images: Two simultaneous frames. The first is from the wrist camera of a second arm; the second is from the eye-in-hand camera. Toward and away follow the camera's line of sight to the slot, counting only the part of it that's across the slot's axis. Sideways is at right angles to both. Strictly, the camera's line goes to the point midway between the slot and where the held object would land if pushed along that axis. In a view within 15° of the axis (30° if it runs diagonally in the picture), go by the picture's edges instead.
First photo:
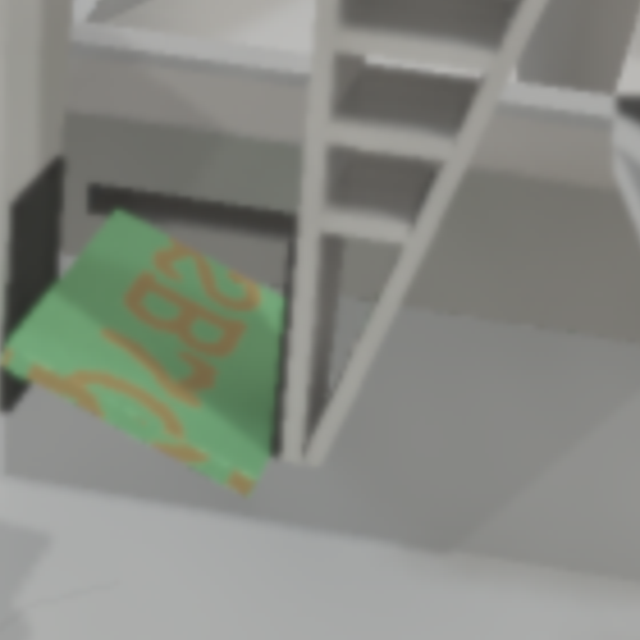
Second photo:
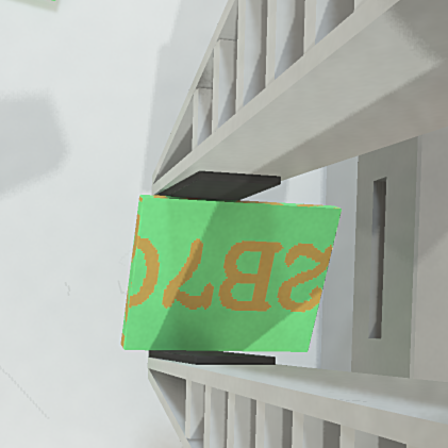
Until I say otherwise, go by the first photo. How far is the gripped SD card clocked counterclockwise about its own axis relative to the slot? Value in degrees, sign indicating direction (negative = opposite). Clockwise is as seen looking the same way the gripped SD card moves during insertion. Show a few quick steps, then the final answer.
Across its leading end, its midline runs from (113, 216) to (325, 330)
Matched to the slot, that would run from (103, 255) to (337, 291)
So it's rolled about 21° clockwise
Final answer: -21
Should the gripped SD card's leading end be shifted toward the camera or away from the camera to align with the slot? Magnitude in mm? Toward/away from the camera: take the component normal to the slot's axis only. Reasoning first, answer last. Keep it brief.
The first photo: leading end at (219, 273), slot at (205, 215)
The second photo: leading end at (321, 281), slot at (377, 259)
Let g be the gap along the axis, d the offset away from the first photo's camera, and s the offset to the right in the first photo
s ≈ 4.1 mm
In the first photo it looks 4.2 mm out along the axis: 0.48 g + 0.88 d - 0.02 s = 4.2
In the second photo it looks 8.0 mm out along the axis: 0.86 g + 0.49 d + 0.15 s = 8.0
Solving: g = 8.4 mm, d = 0.3 mm
Final answer: toward, 0.3 mm
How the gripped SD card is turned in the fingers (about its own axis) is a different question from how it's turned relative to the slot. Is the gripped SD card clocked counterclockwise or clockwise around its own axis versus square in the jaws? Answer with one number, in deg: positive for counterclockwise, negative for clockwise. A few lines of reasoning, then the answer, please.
Across its leading end, its midline runs from (113, 216) to (325, 330)
Square in the fingers, that would run from (103, 255) to (337, 291)
So it's rolled about 21° clockwise
Final answer: -21
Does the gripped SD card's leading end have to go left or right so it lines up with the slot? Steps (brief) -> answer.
Leading end at (219, 273), slot at (205, 215)
Gap along the axis ≈ 8.4 mm
Pushed straight in, it lands at (239, 237)
Its miss has a component of 39.6 px right
Scale that way ≈ 9.63 px/mm
Offset = 39.6 / 9.63 = 4.1 mm
Final answer: left
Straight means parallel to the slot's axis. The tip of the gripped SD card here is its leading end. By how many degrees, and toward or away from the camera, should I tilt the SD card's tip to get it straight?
3 degrees, toward the camera.
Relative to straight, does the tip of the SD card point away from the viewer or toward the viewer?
away
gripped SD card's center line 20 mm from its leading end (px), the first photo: (165, 360)
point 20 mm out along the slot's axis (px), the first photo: (152, 305)
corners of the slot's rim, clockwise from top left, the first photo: (88, 182), (327, 217), (325, 249), (86, 213)
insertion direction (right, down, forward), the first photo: [0.15, -0.27, 0.95]
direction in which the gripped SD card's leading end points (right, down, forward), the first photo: [0.15, -0.21, 0.97]
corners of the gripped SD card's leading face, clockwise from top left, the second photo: (335, 205), (342, 208), (308, 352), (302, 347)
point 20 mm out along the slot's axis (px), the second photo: (258, 255)
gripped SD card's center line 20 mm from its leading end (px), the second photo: (205, 277)
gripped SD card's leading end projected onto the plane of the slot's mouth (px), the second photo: (370, 282)
